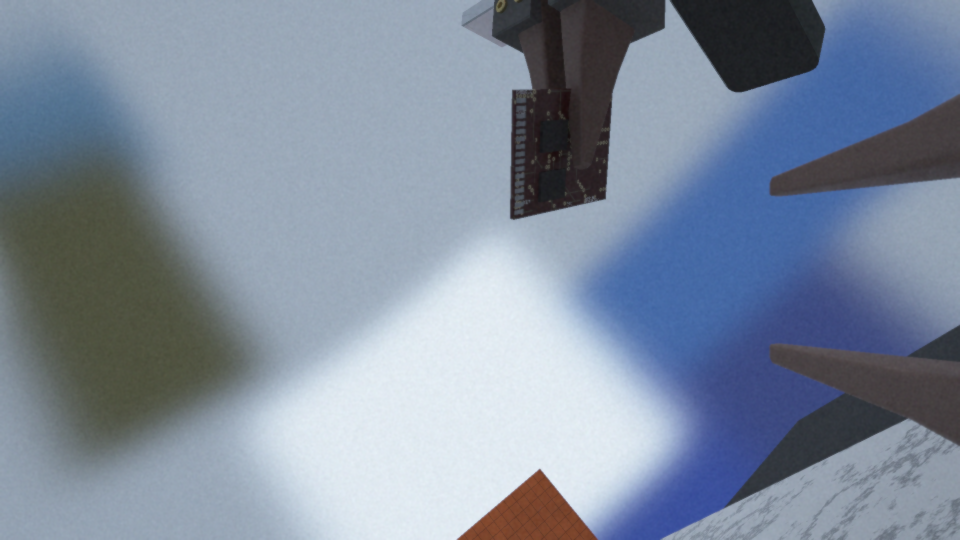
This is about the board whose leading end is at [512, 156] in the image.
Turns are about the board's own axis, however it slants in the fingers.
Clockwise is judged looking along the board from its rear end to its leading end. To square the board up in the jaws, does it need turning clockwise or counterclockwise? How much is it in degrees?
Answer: Clockwise, 18°
